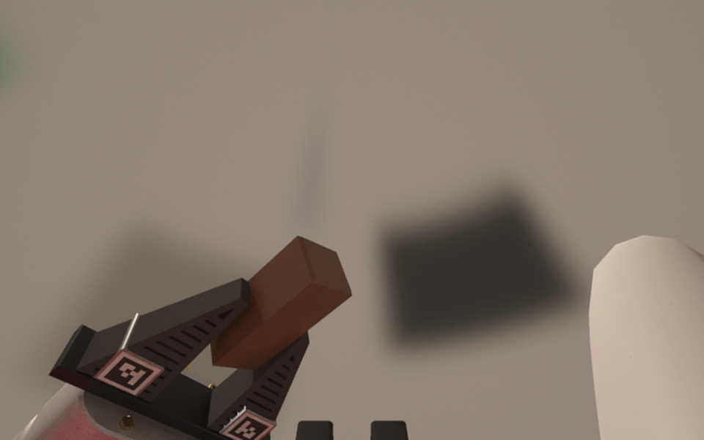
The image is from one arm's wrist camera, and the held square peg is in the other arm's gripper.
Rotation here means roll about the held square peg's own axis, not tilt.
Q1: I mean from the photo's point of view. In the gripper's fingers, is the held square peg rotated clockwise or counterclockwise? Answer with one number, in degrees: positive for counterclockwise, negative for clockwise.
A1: 20
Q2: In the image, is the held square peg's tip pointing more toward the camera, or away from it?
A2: toward
